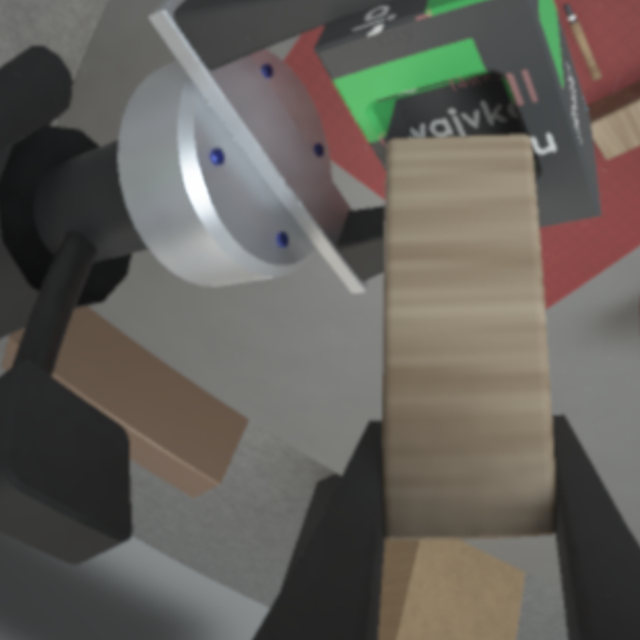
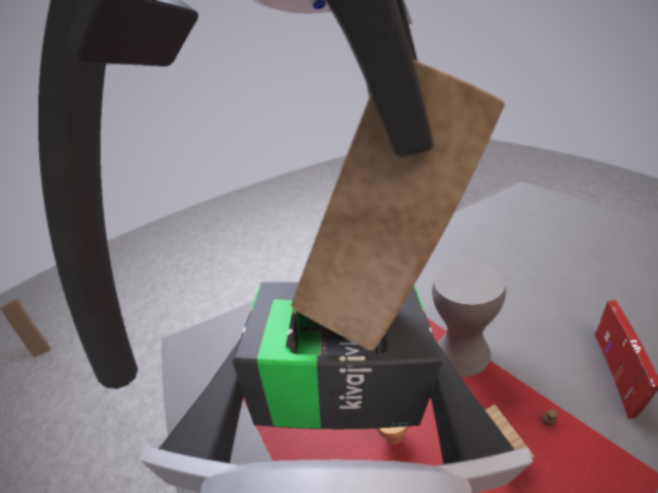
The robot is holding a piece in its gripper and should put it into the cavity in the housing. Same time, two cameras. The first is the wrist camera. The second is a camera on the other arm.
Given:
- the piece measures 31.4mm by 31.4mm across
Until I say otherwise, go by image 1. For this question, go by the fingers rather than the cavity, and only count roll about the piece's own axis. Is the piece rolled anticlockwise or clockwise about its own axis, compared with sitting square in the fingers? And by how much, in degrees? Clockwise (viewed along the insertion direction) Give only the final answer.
0 deg
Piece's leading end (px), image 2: (345, 306)
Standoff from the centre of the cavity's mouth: 6.8 mm
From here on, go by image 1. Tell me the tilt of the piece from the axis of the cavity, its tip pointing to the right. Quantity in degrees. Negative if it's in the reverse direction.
-8
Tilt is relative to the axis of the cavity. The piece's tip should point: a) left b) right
b
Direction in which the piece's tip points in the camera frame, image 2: [-0.33, 0.83, 0.45]
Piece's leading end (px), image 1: (459, 170)
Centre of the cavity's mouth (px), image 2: (336, 321)
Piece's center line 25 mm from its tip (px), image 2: (372, 249)
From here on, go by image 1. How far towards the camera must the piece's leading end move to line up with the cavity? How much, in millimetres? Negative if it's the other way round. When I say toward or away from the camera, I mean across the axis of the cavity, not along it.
2.6
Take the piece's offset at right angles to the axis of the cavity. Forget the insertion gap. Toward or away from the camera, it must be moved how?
Toward the camera
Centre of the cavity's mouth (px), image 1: (456, 142)
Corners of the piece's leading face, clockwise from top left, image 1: (388, 138), (529, 134), (519, 196), (401, 200)
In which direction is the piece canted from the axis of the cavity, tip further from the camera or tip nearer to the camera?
Nearer
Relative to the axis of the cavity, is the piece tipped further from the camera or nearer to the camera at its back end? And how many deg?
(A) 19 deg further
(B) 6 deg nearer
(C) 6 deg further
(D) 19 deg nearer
A
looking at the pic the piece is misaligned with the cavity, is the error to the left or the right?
to the right
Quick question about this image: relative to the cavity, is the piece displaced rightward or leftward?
It's displaced rightward.
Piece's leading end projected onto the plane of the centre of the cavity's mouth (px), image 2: (344, 321)
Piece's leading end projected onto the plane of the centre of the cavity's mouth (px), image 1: (461, 151)
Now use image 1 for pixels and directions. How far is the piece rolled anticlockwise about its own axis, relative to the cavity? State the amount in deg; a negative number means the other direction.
-20
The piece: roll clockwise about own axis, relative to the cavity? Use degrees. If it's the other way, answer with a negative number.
20
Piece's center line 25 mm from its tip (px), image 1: (462, 270)
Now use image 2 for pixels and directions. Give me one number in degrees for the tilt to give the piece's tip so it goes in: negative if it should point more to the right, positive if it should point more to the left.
-20°
